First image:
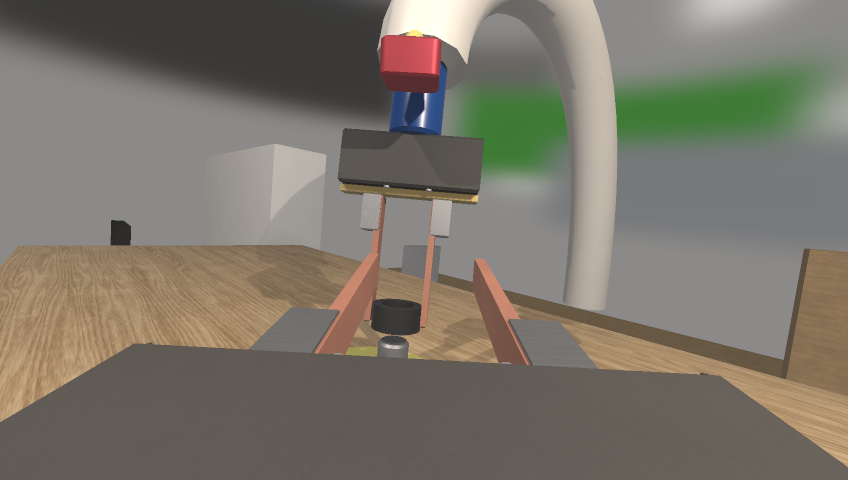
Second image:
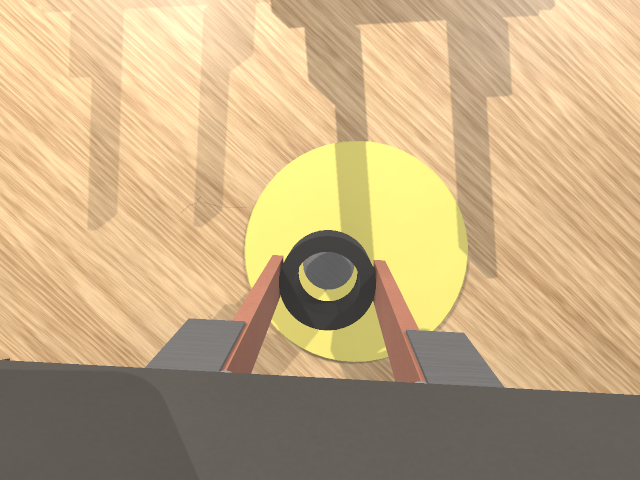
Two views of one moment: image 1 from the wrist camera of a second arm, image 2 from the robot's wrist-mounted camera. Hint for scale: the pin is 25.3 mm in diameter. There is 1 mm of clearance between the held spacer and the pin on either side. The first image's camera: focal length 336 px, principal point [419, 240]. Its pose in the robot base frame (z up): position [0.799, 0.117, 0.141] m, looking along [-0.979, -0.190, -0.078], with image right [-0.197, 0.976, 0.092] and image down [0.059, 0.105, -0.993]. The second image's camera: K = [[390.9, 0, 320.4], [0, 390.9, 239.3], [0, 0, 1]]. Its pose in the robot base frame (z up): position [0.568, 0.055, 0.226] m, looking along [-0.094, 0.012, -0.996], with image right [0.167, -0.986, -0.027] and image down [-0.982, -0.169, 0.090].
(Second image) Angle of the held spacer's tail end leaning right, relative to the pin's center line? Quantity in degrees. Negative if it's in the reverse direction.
-0.2
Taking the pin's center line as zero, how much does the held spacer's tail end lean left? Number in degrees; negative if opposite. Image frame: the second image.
0.2
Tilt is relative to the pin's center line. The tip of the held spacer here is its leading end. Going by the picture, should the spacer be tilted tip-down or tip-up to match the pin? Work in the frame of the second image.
tip-down
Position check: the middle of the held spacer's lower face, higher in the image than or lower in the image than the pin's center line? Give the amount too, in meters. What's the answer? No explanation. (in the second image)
0.0021 m lower
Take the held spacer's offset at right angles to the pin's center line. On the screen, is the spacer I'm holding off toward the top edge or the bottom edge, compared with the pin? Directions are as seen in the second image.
bottom
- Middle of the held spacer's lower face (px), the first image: [395, 327]
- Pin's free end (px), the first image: [393, 340]
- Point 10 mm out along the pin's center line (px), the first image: [394, 328]
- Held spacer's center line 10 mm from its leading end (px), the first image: [396, 315]
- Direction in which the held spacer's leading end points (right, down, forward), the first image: [-0.10, 1.00, 0.02]
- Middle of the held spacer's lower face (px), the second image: [327, 272]
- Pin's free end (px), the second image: [328, 265]
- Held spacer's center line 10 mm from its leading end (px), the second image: [327, 278]
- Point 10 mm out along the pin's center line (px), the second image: [328, 268]
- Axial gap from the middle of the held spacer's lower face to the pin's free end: 0.0098 m
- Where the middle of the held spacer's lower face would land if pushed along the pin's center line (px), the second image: [328, 269]
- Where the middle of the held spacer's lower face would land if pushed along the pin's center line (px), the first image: [394, 339]
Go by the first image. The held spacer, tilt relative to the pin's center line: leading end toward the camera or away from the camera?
Toward
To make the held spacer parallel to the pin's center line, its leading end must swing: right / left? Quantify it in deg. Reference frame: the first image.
0.5 deg right
